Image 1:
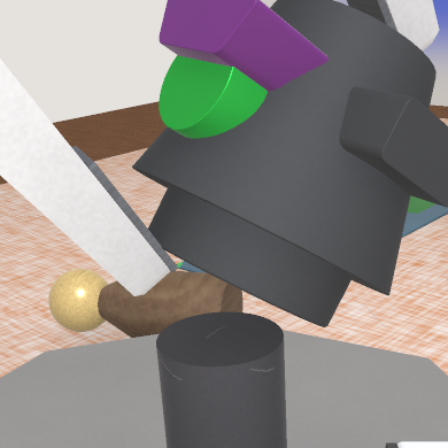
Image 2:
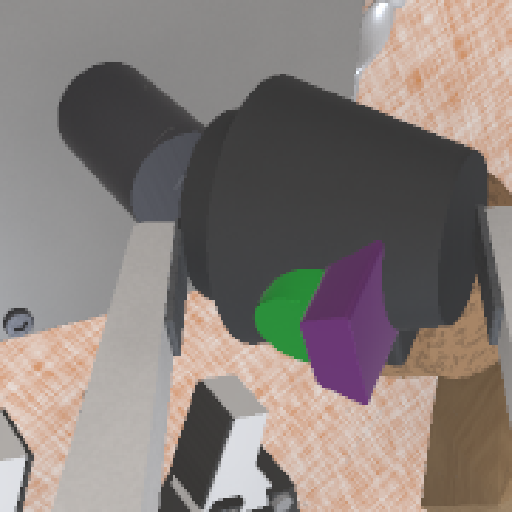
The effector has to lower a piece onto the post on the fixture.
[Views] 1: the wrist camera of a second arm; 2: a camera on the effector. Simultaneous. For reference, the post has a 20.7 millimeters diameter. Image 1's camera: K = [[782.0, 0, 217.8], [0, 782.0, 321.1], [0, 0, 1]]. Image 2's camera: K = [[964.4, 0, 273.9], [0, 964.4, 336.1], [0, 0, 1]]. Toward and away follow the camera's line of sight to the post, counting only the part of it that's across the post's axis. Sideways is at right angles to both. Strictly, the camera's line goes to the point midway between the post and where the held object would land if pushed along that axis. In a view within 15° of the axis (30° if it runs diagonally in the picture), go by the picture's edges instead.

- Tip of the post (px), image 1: [219, 337]
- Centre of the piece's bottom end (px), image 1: [235, 281]
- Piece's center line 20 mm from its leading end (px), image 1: [292, 167]
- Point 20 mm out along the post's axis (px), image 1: [211, 218]
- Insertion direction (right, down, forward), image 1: [0.06, 0.91, 0.41]
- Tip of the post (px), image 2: [186, 188]
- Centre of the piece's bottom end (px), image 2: [226, 206]
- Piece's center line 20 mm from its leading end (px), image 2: [335, 221]
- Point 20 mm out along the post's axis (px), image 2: [242, 241]
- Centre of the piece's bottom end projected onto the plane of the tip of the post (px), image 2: [202, 183]
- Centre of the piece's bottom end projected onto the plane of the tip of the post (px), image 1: [238, 333]

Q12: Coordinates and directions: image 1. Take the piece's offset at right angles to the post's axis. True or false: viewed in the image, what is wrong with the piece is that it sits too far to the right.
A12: True

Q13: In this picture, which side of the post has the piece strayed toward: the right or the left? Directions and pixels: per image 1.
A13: It has strayed toward the right.

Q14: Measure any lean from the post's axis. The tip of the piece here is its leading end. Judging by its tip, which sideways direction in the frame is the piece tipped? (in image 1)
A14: Left

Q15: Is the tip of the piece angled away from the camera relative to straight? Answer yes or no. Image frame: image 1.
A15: no
